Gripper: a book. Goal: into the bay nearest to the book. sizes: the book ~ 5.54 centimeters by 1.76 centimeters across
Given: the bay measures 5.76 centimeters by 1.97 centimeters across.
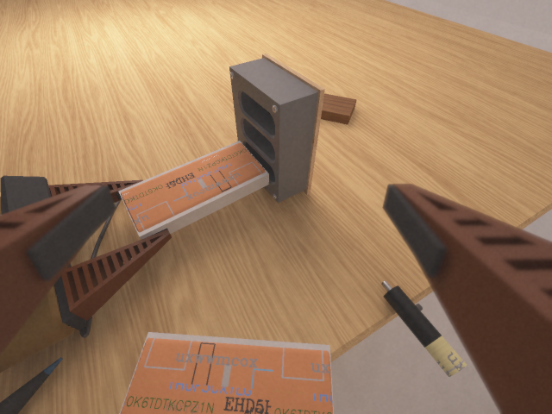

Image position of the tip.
(253, 161)

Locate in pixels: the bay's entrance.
(258, 162)

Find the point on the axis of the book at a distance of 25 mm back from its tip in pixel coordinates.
(231, 171)

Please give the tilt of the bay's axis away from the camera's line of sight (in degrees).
68

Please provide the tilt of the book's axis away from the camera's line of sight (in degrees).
70

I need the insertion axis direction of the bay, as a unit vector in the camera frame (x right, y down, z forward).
[0.83, -0.41, 0.37]

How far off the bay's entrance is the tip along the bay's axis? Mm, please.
3.2 mm

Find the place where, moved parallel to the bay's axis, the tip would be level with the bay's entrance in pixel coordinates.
(256, 160)

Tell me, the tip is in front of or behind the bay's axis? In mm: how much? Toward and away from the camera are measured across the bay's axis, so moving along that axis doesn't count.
Hard to tell from this view: somewhere between 3.0 mm in front and 9.0 mm behind. A closer look or another angle would help.

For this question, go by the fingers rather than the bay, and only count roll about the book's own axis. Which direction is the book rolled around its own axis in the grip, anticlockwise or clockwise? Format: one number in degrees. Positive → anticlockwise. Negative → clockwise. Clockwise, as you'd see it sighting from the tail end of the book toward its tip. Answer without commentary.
0

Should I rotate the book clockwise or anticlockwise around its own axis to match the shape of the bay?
Anticlockwise

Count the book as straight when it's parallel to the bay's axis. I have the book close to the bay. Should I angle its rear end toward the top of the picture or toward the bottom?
Top

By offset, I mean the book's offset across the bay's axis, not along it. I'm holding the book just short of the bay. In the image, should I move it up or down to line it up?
down

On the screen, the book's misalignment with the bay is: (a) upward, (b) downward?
(a) upward
